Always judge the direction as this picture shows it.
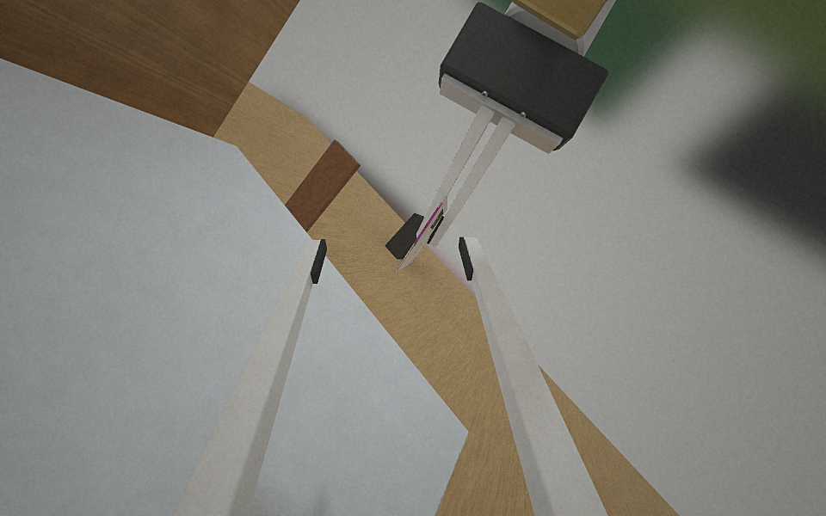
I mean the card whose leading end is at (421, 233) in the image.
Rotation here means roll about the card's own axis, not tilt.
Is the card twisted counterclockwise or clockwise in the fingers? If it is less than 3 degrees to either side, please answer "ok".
Clockwise
